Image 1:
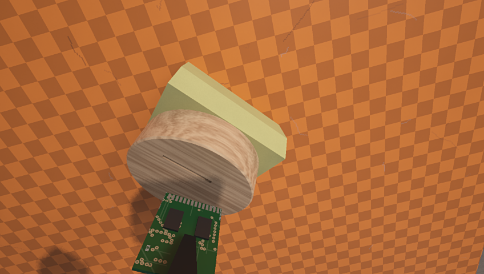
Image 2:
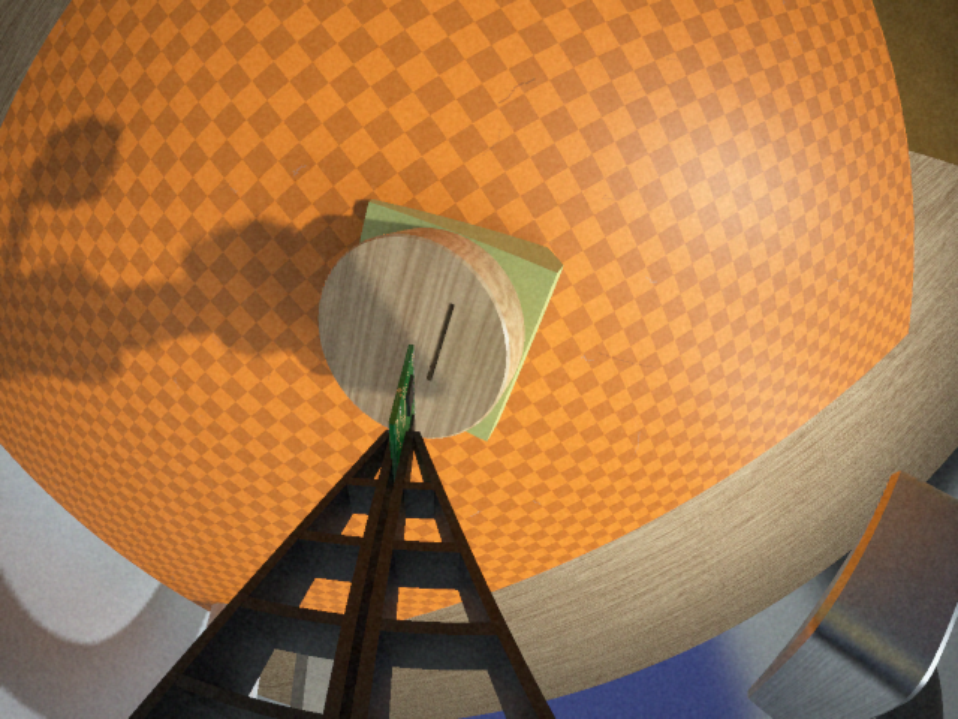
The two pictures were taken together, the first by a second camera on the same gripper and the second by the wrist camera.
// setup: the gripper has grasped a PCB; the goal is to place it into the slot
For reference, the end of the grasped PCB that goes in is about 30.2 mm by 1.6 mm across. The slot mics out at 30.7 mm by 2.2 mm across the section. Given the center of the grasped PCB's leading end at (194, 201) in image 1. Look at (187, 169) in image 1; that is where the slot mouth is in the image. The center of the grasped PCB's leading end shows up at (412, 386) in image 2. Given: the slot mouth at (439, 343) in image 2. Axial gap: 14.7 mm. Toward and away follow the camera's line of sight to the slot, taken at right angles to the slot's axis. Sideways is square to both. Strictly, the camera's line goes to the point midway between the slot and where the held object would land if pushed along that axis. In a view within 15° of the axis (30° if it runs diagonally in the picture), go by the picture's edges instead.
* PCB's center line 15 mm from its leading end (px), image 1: (188, 224)
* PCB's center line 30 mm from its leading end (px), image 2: (400, 447)
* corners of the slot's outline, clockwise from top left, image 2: (448, 302), (454, 304), (431, 381), (425, 379)
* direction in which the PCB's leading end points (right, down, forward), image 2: [-0.03, -0.48, 0.88]
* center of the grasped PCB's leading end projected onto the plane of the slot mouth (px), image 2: (431, 368)
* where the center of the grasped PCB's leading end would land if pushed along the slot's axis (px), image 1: (203, 178)
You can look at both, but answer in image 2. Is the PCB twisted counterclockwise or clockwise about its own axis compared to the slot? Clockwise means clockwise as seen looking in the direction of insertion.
counterclockwise
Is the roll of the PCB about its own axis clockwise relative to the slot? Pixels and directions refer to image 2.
no
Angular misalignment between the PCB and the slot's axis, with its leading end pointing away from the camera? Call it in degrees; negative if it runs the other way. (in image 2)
11
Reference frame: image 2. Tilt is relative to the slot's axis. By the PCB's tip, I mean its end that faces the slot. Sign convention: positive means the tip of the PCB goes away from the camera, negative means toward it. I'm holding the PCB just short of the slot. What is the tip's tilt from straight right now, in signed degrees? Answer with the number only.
11
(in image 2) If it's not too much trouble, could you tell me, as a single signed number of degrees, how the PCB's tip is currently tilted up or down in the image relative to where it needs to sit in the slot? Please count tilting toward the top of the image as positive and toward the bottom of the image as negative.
+18°
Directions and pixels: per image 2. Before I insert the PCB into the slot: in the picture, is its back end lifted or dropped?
Dropped
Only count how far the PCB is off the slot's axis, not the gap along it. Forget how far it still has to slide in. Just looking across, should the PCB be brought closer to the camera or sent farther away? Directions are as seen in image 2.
closer
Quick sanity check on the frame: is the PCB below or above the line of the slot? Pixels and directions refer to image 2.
Below
